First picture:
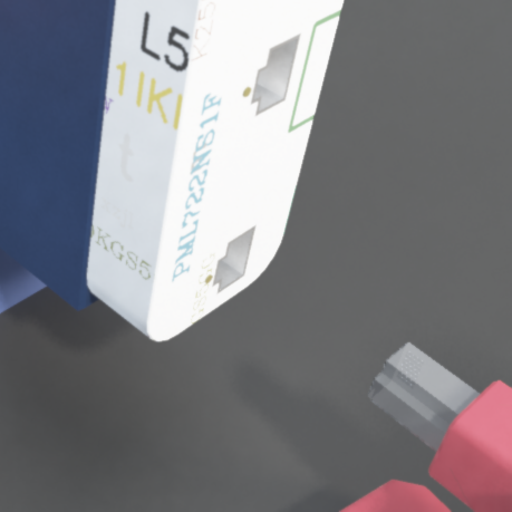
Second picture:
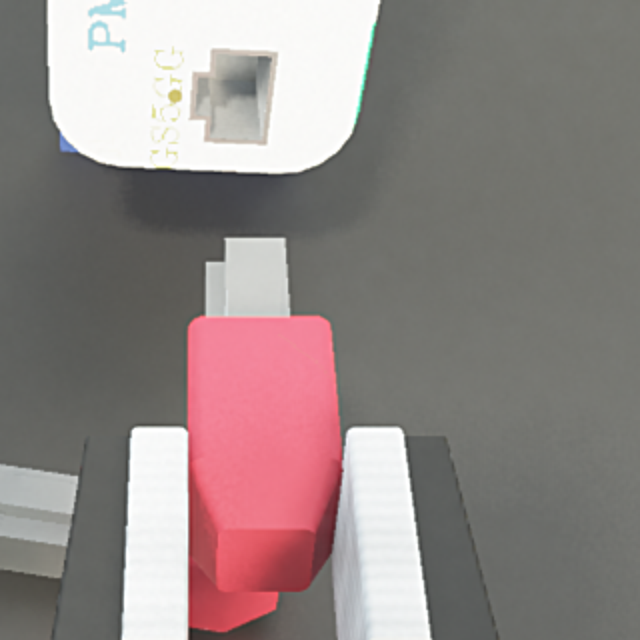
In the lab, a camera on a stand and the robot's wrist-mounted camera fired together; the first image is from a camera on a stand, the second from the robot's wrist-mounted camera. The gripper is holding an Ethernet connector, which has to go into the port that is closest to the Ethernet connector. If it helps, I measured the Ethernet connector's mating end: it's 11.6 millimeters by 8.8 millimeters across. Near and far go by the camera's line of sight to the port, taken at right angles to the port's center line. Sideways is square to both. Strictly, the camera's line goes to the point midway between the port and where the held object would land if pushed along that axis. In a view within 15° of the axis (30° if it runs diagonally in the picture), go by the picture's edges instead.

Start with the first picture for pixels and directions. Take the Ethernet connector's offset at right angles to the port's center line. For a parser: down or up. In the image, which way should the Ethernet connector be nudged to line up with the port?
up
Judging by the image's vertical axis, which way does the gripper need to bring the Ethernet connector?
Up
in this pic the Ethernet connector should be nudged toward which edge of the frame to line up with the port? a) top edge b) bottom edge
a
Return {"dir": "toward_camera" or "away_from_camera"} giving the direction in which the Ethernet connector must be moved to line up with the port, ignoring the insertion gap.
{"dir": "toward_camera"}
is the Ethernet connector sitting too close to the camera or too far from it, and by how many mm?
too far from the camera, 1 mm
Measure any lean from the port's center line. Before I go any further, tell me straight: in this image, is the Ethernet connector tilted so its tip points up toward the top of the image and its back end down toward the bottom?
Yes
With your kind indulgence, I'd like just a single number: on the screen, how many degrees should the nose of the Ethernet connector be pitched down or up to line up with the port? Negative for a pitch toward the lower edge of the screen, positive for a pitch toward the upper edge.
-2.6°
